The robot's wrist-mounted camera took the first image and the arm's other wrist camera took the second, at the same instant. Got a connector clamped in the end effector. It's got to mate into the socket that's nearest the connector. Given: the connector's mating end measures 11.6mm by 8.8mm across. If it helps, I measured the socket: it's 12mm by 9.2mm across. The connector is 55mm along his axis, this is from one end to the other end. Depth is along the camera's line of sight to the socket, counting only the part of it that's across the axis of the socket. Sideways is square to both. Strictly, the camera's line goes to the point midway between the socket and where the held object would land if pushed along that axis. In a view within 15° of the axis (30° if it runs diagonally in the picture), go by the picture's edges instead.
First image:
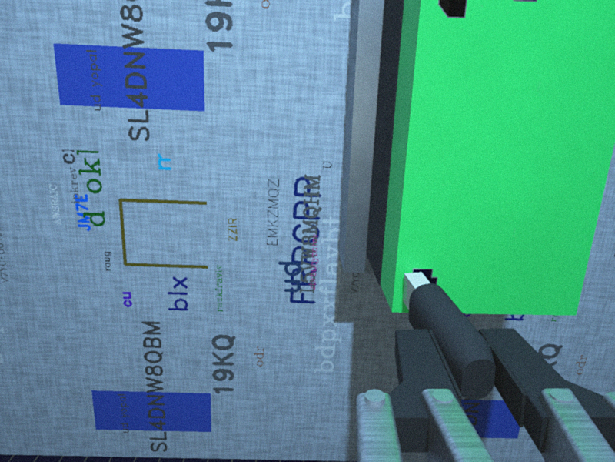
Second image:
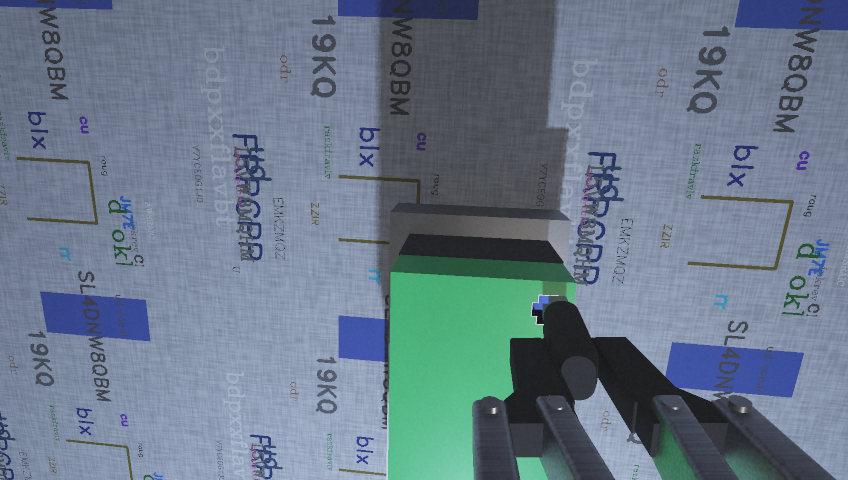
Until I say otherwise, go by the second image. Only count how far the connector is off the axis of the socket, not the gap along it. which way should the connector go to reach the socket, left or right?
left

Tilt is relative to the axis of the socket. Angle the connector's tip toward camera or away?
toward

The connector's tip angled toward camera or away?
away

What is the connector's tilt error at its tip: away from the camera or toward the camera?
The tip is off by 5° away from the camera.

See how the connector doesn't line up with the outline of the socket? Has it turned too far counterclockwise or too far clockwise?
counterclockwise

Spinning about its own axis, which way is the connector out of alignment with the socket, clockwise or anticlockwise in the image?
It's out anticlockwise.

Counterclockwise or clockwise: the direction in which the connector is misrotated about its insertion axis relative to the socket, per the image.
counterclockwise

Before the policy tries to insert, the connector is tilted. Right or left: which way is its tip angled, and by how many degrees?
Right, 3 degrees

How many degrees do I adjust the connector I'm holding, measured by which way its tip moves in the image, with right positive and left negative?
-3°

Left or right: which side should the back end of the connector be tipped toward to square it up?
Right
